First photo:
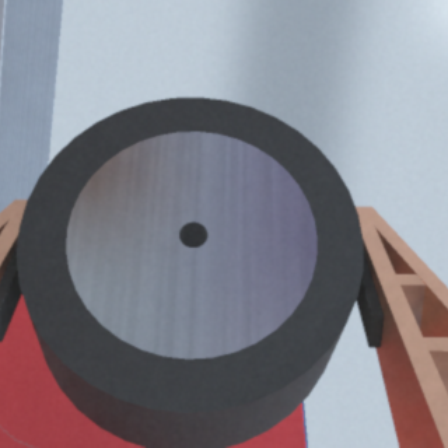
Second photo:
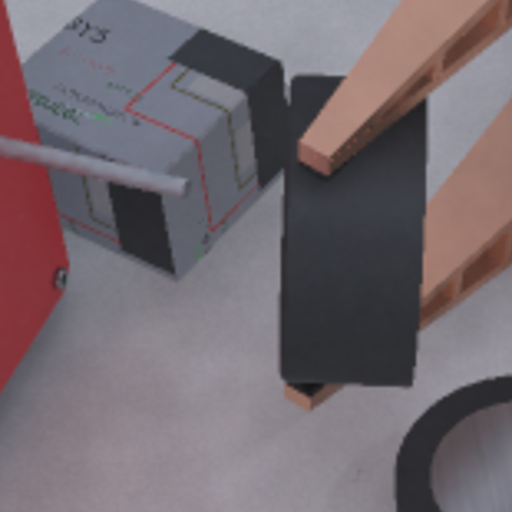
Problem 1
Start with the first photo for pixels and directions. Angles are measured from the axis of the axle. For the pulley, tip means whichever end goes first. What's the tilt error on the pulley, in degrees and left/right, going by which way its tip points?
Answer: 3° right
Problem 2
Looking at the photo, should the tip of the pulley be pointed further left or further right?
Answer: It should be pointed further left.
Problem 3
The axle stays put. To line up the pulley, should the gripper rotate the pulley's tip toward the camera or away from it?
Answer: Rotate the tip 20° toward the camera.
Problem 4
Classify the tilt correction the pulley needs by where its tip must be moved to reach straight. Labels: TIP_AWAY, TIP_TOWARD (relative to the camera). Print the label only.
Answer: TIP_TOWARD
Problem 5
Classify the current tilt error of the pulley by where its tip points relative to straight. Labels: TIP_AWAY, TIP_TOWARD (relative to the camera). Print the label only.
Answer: TIP_AWAY
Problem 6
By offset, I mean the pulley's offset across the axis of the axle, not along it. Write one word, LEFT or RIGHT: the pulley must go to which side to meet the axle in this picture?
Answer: RIGHT
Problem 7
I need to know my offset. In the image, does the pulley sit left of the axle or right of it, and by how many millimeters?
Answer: Left of it, 3.9 mm
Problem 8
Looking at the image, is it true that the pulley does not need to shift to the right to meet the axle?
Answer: No
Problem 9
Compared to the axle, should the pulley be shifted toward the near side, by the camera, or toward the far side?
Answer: Toward the far side, 0.7 mm.
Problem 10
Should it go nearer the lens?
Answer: No
